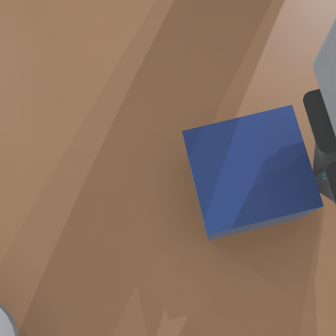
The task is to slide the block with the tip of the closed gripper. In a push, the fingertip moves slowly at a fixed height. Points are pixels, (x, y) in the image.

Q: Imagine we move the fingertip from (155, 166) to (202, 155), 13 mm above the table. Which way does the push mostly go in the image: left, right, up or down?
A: right

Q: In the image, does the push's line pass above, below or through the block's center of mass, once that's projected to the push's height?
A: Above it

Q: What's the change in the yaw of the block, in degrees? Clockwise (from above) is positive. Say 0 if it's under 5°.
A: 9
